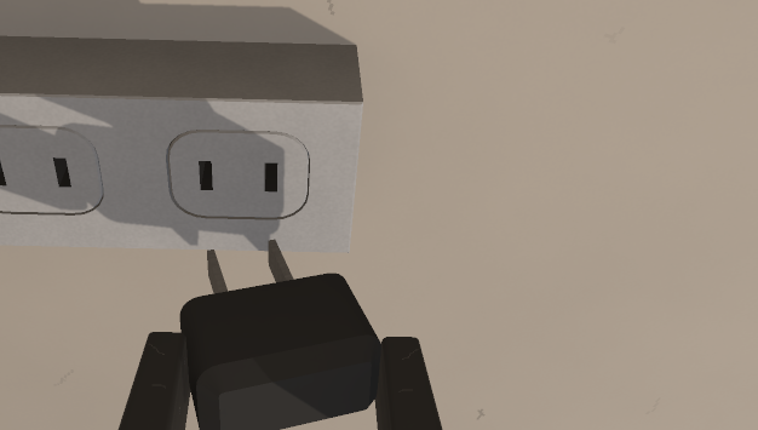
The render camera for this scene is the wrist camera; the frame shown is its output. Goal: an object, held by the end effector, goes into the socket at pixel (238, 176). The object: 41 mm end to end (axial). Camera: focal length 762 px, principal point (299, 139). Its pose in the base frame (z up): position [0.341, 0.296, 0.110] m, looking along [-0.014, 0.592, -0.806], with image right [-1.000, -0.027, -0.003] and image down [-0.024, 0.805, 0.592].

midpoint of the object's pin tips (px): (241, 256)
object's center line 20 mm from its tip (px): (265, 318)
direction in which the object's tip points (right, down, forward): [-0.28, -0.44, 0.85]
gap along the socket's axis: 3.6 mm
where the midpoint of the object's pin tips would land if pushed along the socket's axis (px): (242, 243)

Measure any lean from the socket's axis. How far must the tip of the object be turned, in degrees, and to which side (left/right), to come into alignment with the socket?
15 degrees, right

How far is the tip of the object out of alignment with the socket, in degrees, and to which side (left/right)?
15 degrees, left

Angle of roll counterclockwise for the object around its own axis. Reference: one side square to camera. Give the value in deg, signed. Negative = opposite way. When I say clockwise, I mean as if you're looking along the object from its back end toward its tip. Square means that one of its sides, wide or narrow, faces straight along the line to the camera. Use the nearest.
-15

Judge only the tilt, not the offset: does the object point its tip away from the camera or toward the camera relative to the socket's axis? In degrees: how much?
away, 11°

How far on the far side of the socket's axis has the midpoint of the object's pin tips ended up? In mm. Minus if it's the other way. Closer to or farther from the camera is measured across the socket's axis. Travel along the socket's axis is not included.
18.0

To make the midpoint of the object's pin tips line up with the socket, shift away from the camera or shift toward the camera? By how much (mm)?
toward, 18.0 mm

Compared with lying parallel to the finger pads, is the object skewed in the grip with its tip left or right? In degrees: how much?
left, 16°

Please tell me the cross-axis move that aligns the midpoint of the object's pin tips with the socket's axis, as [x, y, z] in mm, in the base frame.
[0.5, -18.1, 0.0]

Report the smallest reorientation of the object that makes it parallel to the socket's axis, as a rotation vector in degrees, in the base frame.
[-9, 16, 0]

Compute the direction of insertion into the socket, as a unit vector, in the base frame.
[0.00, 0.00, -1.00]
